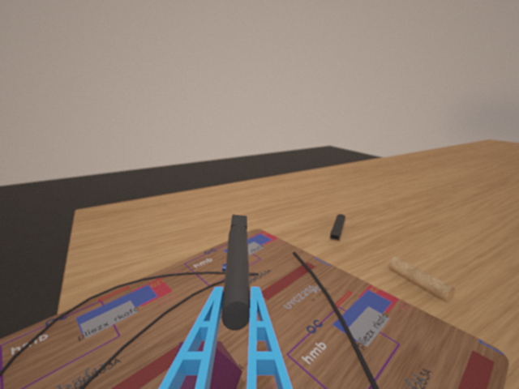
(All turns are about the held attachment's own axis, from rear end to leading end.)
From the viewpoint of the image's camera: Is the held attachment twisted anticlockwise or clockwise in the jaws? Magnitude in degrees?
9 degrees clockwise
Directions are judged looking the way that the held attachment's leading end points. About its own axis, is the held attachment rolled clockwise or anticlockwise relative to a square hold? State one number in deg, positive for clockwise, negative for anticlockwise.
9
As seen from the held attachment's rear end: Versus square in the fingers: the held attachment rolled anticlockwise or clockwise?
clockwise
